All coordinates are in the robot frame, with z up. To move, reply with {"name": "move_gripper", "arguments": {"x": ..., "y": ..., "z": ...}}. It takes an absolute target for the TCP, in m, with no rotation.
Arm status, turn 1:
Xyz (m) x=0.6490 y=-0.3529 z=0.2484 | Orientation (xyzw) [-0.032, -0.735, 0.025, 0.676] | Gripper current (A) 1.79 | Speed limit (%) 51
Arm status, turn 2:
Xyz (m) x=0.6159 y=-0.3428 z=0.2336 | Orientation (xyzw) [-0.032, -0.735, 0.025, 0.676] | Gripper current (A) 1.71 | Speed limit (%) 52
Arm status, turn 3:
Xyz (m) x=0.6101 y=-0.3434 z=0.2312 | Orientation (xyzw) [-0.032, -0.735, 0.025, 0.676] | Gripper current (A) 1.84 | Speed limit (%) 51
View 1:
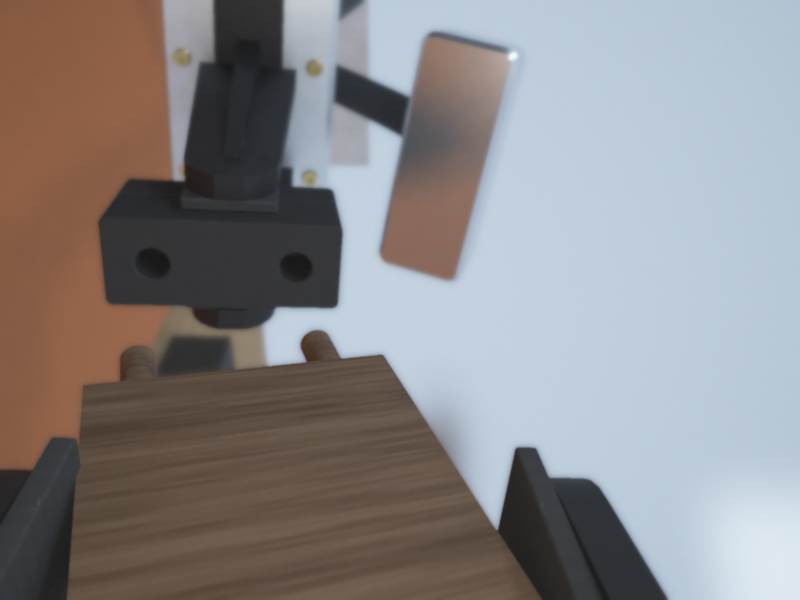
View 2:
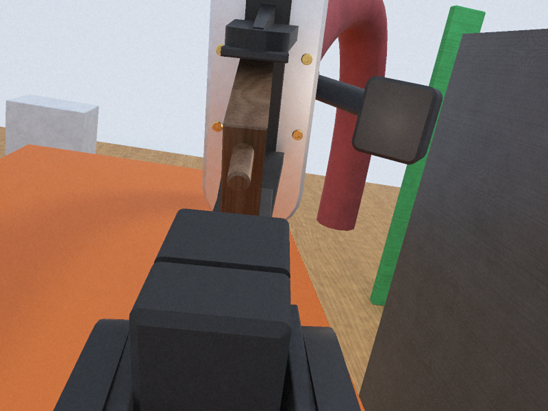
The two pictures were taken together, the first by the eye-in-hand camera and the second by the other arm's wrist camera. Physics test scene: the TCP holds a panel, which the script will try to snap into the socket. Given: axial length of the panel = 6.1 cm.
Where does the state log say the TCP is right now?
x=0.6101 y=-0.3434 z=0.2312
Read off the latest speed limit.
51%
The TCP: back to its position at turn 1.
{"name": "move_gripper", "arguments": {"x": 0.6490, "y": -0.3529, "z": 0.2484}}
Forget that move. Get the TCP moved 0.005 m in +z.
{"name": "move_gripper", "arguments": {"x": 0.6101, "y": -0.3434, "z": 0.2362}}
